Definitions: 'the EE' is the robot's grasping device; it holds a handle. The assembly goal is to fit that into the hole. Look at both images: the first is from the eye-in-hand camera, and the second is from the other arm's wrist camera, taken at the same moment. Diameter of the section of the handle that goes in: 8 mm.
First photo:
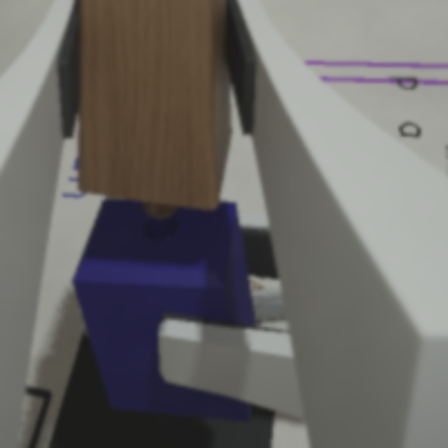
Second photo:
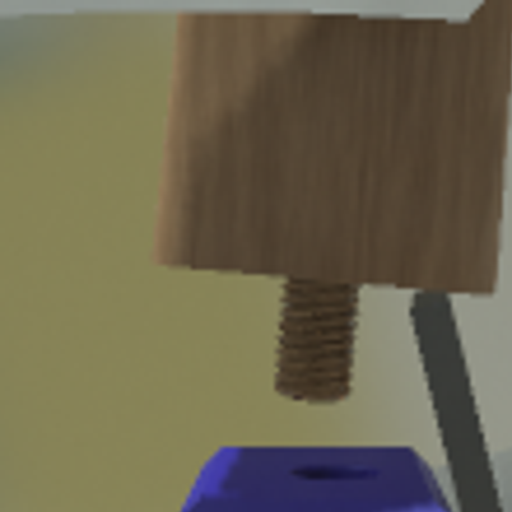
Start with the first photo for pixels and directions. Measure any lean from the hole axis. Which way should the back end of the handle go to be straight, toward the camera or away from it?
Toward the camera, by 1.9°.
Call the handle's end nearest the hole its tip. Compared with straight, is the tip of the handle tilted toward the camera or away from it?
The tip is tilted 1.9° toward the camera.
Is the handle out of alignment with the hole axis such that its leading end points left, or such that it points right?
Left
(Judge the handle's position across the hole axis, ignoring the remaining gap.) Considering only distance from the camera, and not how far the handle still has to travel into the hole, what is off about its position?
It is too close to the camera
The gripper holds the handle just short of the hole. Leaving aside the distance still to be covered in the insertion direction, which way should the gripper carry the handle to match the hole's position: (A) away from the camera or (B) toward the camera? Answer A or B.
A
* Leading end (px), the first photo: (160, 207)
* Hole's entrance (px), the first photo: (160, 226)
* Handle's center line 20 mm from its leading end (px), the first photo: (159, 134)
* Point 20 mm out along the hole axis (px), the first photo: (145, 161)
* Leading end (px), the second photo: (311, 392)
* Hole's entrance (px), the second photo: (335, 472)
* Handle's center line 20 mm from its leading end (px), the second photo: (330, 187)
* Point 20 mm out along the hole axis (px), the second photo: (336, 273)
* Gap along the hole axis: 8.4 mm
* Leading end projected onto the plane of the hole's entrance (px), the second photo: (311, 475)
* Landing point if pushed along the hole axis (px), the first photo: (166, 234)
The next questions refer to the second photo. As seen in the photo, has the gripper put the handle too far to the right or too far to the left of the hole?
It has put it too far to the left.
